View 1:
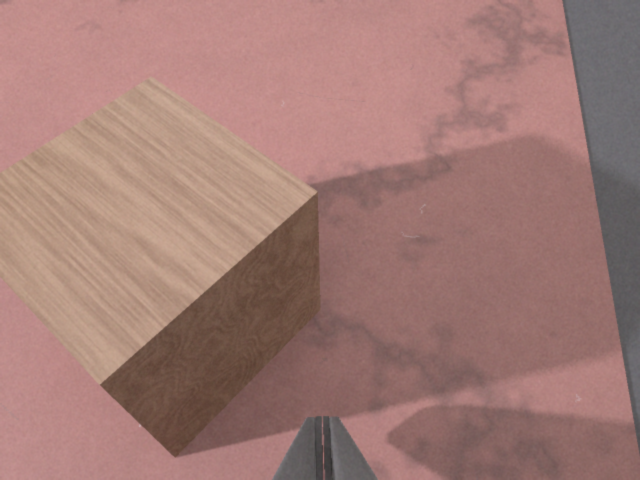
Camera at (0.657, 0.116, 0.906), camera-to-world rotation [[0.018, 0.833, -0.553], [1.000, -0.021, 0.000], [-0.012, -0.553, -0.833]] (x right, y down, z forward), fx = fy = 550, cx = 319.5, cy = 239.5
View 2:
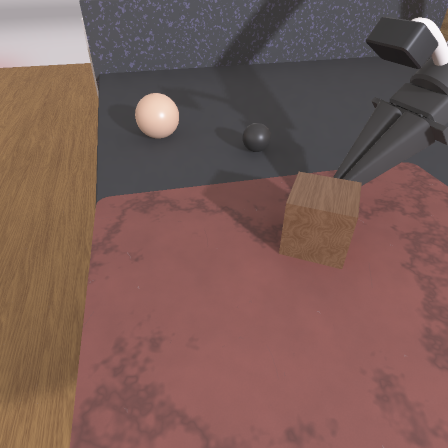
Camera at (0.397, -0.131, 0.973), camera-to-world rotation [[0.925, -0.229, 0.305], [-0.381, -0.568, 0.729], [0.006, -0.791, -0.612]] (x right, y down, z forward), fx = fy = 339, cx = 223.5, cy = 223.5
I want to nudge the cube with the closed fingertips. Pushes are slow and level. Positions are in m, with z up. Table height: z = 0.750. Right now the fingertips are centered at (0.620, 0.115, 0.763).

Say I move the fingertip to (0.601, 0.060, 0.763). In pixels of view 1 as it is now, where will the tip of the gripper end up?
(119, 362)

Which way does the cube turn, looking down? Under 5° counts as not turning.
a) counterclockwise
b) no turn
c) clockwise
c
